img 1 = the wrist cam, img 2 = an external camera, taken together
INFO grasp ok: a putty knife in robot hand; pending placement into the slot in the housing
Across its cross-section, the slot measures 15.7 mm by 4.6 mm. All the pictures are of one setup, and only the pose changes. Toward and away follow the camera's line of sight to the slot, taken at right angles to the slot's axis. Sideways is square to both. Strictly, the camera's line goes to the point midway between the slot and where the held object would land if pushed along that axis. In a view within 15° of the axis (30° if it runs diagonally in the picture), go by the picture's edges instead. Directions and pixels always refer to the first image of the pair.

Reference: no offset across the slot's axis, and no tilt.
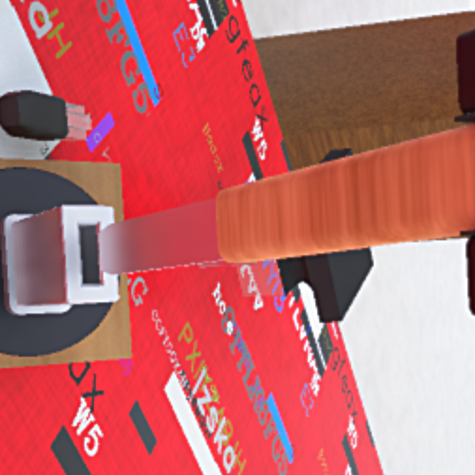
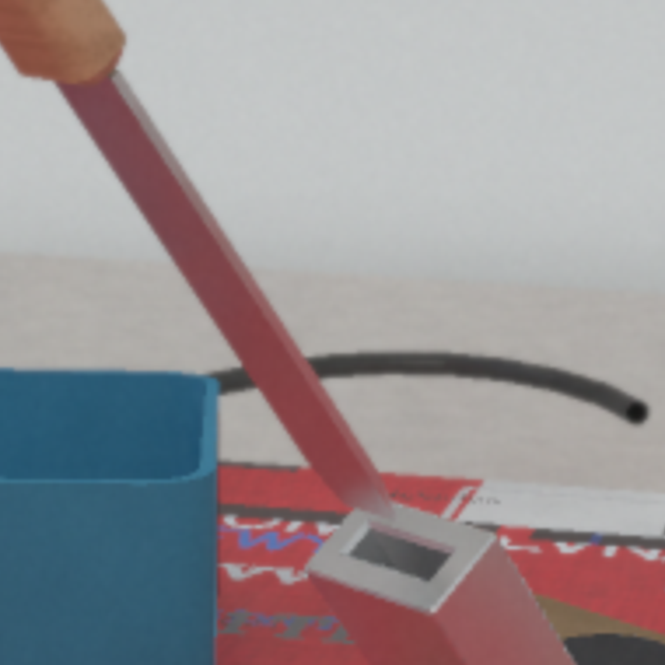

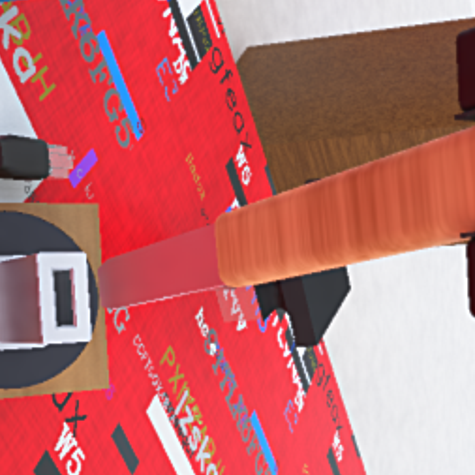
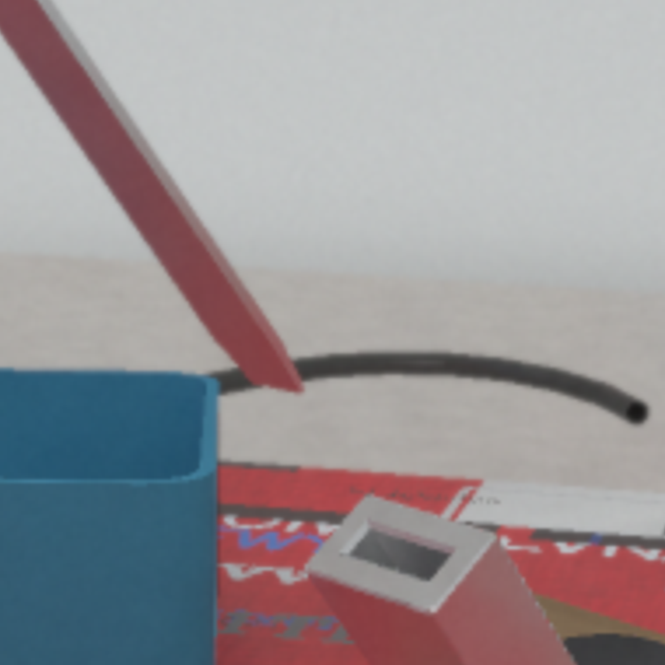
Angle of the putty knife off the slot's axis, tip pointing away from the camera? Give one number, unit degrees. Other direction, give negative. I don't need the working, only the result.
-1
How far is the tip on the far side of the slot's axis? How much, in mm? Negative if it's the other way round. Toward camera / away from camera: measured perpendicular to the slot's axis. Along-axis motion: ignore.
0
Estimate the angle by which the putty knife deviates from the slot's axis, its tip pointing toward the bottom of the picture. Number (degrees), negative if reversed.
3

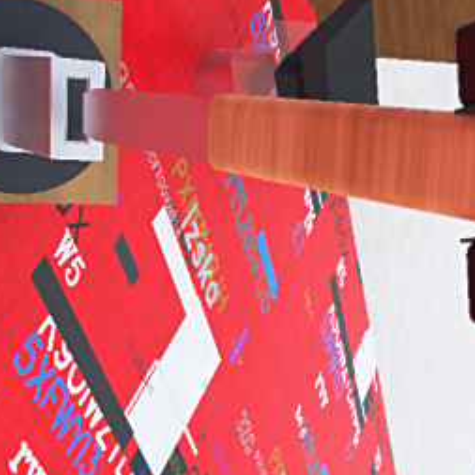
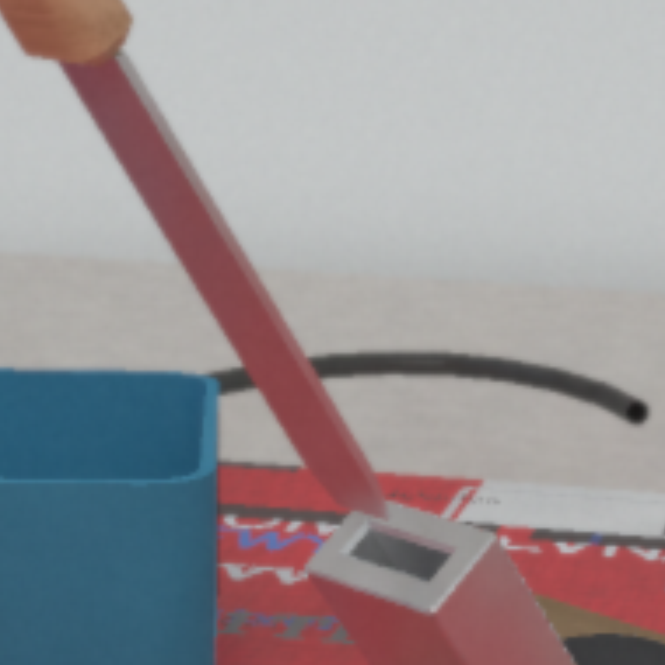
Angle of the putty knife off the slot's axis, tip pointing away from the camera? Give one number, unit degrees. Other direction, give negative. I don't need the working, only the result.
-2
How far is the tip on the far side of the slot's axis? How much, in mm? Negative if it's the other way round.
-1
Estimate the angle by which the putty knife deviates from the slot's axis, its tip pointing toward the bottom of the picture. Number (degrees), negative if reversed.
1

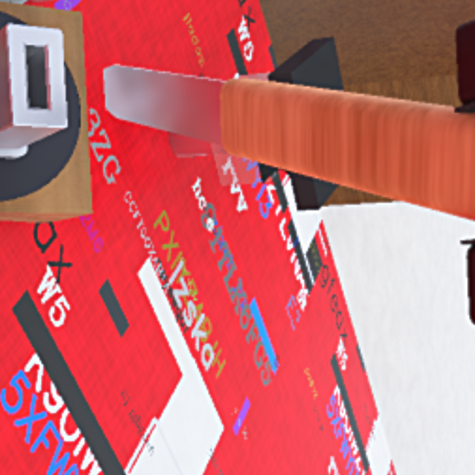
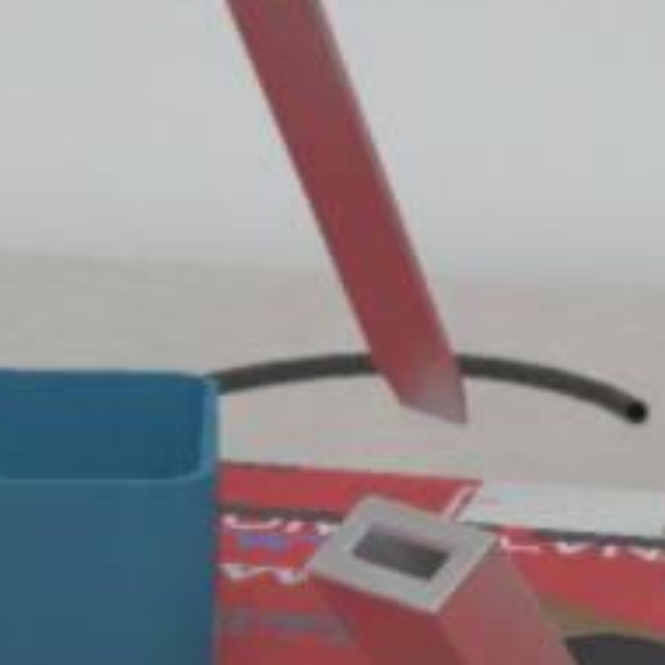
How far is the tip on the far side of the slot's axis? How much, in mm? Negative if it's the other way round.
8
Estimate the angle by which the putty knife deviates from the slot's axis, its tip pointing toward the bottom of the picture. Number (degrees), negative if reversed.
-12

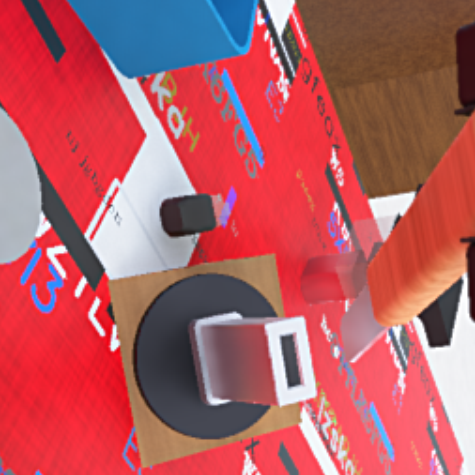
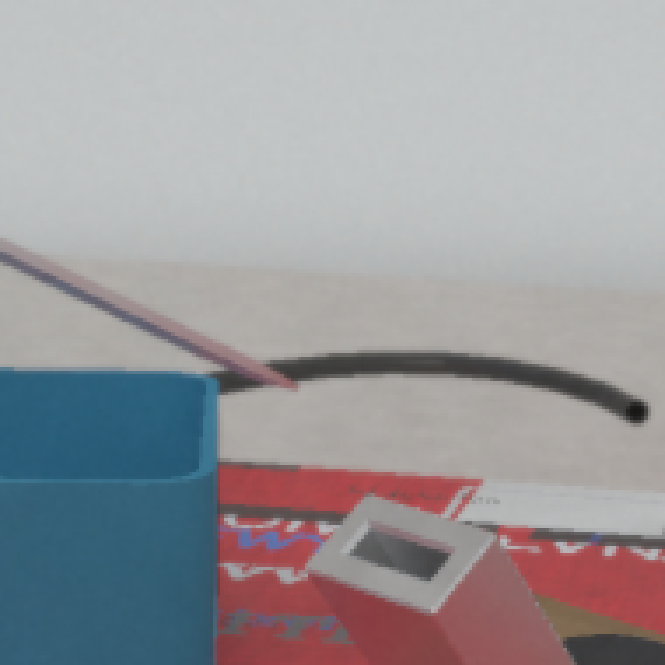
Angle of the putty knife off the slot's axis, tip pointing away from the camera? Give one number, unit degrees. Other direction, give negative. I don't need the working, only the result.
26
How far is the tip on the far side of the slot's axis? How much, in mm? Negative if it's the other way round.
0
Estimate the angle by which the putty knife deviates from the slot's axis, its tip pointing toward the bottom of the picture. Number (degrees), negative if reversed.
8
